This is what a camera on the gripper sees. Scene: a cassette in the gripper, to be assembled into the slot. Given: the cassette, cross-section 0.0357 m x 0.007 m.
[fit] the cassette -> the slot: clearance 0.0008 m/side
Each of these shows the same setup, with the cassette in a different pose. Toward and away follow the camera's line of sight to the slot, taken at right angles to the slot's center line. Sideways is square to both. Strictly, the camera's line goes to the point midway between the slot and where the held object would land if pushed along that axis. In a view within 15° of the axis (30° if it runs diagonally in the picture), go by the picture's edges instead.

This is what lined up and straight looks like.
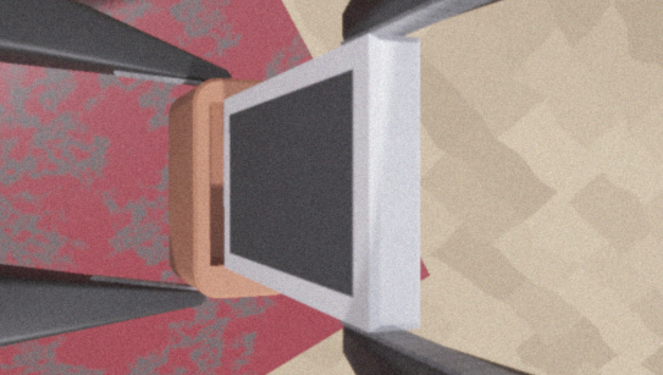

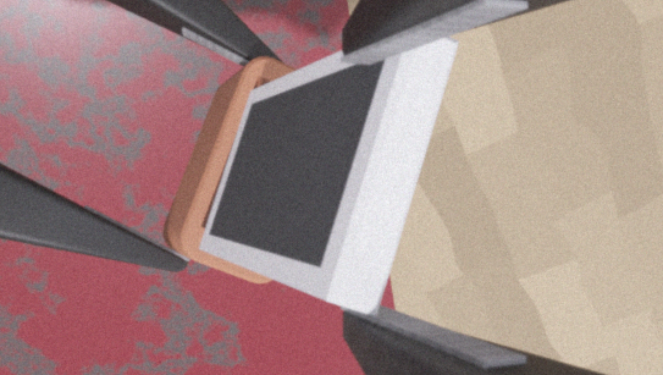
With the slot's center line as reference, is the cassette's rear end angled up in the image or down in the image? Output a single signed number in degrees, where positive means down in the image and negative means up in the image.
2

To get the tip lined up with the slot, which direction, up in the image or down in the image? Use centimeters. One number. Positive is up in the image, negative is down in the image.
0.4

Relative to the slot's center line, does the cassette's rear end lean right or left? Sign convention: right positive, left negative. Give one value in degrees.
2

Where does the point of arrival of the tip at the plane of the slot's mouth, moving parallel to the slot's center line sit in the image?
(230, 175)

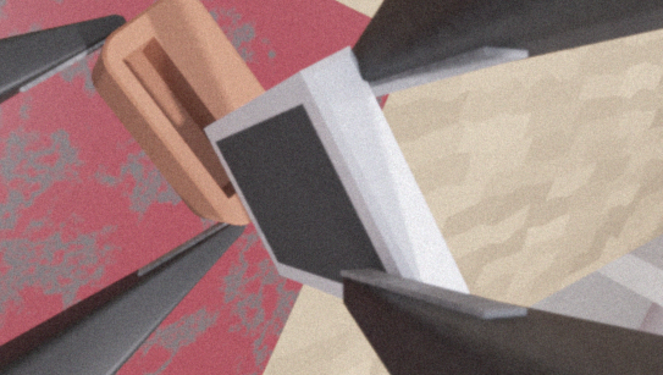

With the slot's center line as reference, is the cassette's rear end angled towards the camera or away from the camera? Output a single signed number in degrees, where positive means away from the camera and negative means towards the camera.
-4

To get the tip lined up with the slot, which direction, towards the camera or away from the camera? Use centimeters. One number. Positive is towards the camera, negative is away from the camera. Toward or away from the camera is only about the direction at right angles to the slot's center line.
1.1

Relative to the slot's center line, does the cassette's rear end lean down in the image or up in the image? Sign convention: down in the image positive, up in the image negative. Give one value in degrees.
-2

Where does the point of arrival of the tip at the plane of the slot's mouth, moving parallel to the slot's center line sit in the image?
(250, 195)

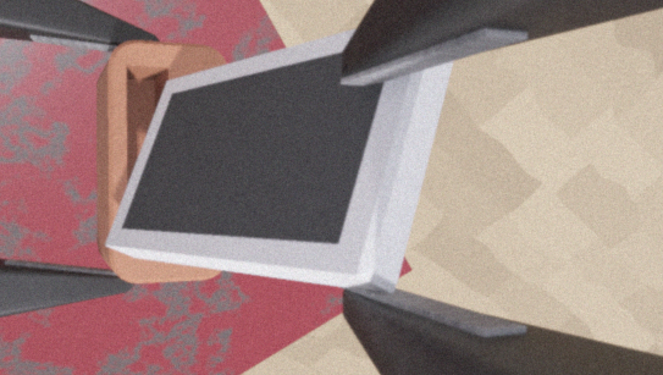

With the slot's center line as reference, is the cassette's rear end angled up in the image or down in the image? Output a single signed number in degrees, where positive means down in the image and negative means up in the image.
-1

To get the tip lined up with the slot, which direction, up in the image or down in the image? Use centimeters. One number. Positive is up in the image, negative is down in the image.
0.2

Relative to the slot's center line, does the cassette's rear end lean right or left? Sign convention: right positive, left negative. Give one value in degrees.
21

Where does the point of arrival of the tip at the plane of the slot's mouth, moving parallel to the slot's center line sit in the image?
(146, 168)

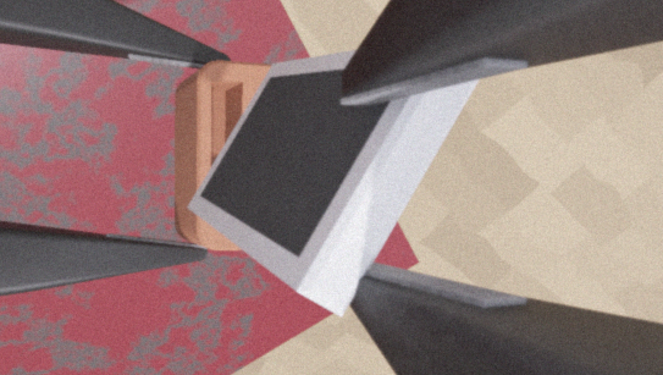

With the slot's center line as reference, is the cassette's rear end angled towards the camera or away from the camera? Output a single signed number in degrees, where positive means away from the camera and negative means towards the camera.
-2

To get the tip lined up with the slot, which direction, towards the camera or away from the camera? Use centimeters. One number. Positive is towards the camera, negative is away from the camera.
-0.5

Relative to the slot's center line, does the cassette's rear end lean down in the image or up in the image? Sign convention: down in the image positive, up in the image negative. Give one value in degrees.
7

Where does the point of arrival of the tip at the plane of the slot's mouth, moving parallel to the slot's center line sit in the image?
(206, 150)

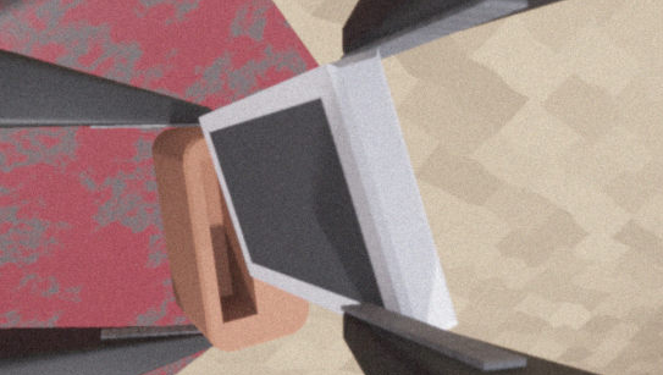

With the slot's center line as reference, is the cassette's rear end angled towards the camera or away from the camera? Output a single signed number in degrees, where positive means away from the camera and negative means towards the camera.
-6

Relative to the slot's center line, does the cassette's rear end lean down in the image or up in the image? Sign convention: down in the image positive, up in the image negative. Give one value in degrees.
-5

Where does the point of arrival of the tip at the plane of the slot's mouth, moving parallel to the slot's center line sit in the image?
(234, 191)
